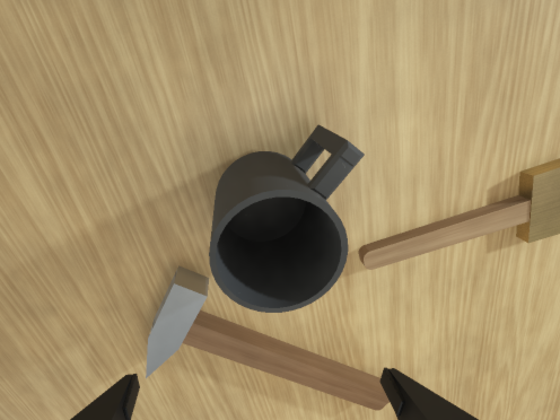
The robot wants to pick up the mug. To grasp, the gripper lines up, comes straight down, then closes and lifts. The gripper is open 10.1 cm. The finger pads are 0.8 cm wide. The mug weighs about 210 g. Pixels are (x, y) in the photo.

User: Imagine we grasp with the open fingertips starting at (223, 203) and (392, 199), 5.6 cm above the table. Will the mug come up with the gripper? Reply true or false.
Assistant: false
